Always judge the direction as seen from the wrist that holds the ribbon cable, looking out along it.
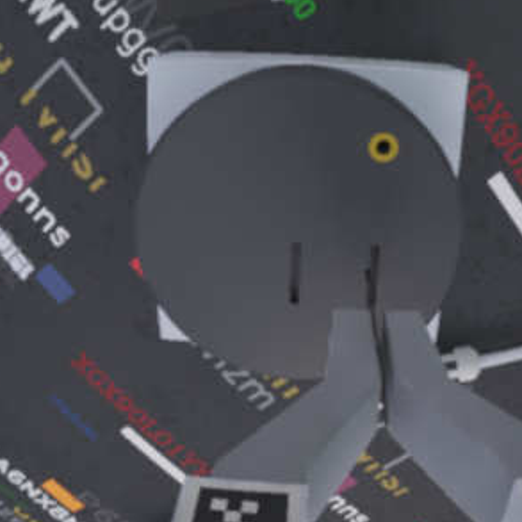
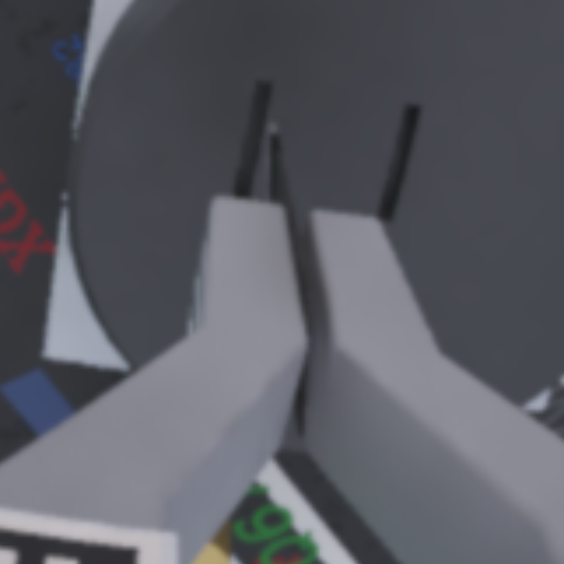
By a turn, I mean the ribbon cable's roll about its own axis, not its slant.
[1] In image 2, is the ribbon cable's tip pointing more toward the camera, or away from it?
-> Away

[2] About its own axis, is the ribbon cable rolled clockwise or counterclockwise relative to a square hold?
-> Counterclockwise
